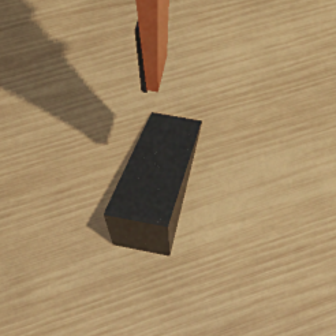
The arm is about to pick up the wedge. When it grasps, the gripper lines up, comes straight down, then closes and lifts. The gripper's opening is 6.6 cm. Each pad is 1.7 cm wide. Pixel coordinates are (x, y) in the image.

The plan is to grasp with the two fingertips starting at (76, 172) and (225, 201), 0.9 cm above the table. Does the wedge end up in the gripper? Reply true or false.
true
